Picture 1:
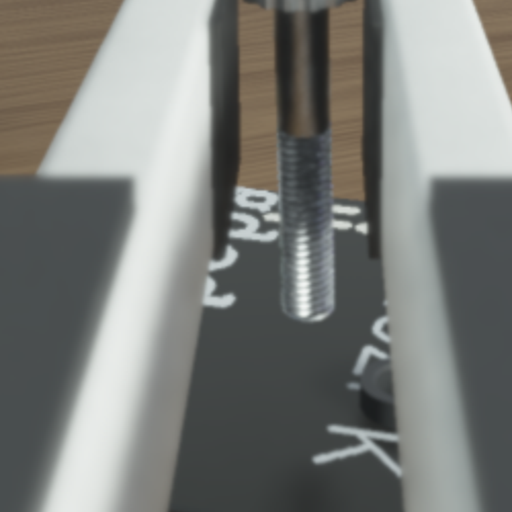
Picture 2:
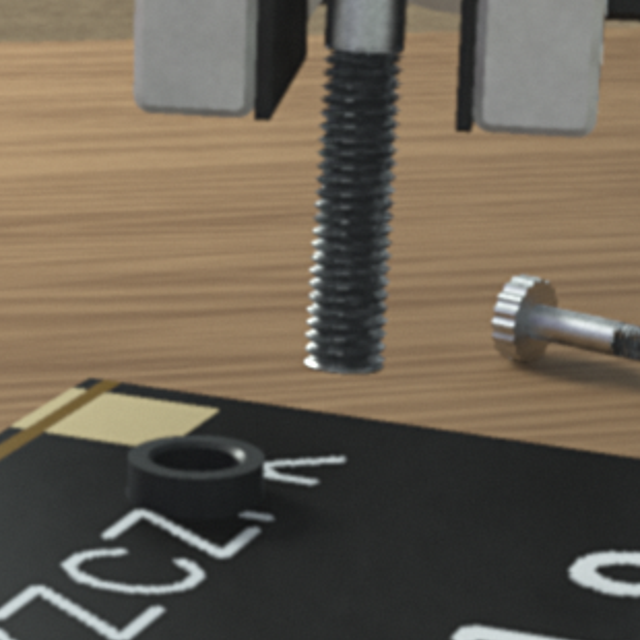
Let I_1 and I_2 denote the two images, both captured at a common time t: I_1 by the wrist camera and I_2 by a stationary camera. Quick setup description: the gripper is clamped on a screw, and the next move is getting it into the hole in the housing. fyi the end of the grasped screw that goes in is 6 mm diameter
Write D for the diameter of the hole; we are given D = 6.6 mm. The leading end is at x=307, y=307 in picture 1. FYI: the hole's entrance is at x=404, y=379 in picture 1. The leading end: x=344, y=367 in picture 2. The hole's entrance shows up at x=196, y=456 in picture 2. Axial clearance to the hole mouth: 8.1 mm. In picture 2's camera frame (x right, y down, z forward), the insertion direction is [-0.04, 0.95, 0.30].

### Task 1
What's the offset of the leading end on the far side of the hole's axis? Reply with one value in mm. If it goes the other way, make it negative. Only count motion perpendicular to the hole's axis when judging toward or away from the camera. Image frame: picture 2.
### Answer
-2.9
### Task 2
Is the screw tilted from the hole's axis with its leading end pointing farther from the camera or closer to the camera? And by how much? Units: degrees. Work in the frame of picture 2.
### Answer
closer, 6°
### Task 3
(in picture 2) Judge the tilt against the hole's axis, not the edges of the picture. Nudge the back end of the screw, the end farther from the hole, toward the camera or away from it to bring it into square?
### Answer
Toward the camera
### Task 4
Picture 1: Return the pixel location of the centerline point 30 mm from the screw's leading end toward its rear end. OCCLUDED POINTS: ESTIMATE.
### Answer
x=302, y=67
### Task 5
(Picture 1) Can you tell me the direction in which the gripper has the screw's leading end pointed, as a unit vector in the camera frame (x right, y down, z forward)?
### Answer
[0.01, 0.92, 0.39]
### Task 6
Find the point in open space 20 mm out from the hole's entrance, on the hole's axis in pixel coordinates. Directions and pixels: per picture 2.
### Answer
x=202, y=195
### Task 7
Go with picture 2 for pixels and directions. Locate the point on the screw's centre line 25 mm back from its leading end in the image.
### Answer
x=365, y=24
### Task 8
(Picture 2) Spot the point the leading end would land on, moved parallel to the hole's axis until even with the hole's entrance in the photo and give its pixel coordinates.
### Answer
x=340, y=473
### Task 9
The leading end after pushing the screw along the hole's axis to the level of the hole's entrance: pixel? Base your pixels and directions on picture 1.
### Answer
x=308, y=371
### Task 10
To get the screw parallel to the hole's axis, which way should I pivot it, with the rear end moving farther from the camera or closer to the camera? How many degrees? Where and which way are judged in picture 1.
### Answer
farther, 7°
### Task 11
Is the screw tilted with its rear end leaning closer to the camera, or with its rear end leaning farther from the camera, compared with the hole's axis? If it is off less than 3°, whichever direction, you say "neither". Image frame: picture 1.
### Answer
closer
